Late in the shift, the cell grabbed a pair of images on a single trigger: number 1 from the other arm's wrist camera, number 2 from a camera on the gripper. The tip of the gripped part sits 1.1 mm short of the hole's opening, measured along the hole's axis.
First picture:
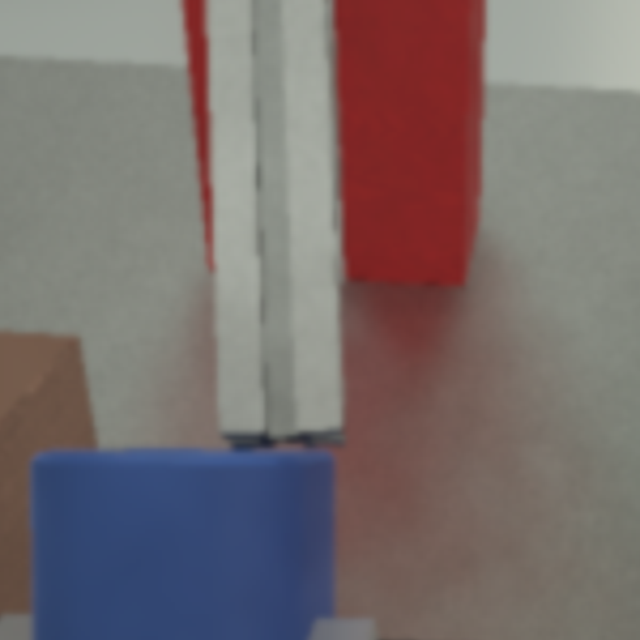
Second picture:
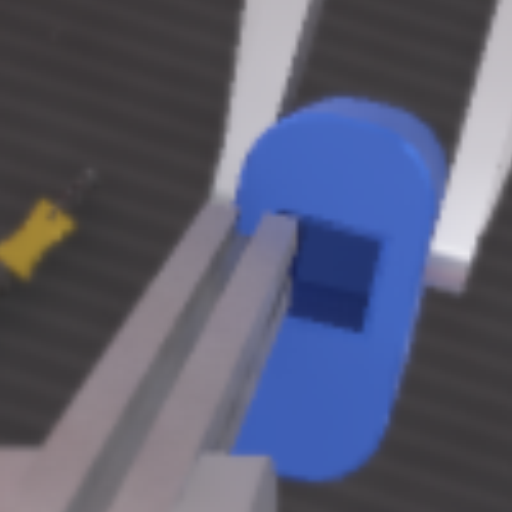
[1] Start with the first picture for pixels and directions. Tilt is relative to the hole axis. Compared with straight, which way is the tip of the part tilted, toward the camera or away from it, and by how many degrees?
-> Toward the camera, 9°
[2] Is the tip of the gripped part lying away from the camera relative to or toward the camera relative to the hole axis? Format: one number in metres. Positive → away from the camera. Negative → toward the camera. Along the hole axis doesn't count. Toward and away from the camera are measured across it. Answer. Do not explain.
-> -0.0022
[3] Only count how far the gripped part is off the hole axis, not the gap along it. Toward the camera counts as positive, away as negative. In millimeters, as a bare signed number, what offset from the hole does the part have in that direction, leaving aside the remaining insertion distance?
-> 2.2
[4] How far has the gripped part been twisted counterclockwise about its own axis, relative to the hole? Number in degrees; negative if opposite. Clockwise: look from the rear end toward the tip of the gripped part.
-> 4
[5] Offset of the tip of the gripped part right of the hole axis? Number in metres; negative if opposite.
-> 0.0081
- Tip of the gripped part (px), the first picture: (285, 439)
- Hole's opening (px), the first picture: (190, 451)
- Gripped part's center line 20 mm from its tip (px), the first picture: (278, 217)
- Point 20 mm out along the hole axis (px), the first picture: (190, 220)
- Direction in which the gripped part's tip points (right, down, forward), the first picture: [0.05, 0.99, -0.09]
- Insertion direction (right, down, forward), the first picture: [-0.01, 1.00, 0.05]
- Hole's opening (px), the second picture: (323, 277)
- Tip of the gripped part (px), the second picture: (247, 254)
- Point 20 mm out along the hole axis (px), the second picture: (294, 317)
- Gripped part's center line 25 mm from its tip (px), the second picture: (203, 341)
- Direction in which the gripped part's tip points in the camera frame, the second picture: [0.02, -0.37, 0.93]
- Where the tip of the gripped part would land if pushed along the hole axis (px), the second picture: (249, 253)
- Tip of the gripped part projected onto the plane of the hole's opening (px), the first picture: (285, 452)
